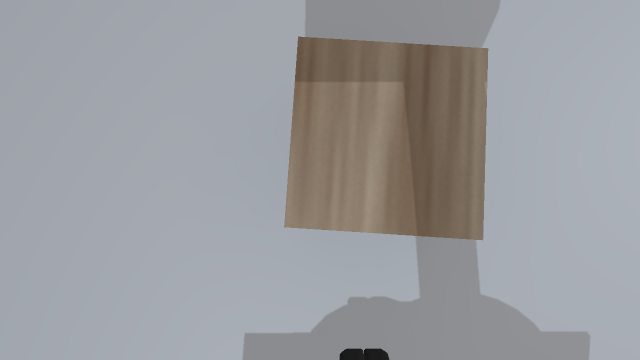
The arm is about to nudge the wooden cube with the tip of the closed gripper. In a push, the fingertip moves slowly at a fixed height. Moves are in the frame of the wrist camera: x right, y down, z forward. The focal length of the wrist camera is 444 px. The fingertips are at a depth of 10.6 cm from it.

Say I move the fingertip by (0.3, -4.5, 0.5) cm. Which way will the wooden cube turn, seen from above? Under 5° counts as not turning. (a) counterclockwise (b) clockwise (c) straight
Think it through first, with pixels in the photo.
The push goes from (363, 353) to (374, 166).
In the photo, it goes mostly up.
The center of mass is at (376, 152).
The push's line passes through the center of mass.
Pushing up, through the center of mass, slides it with almost no turn.
Answer: c
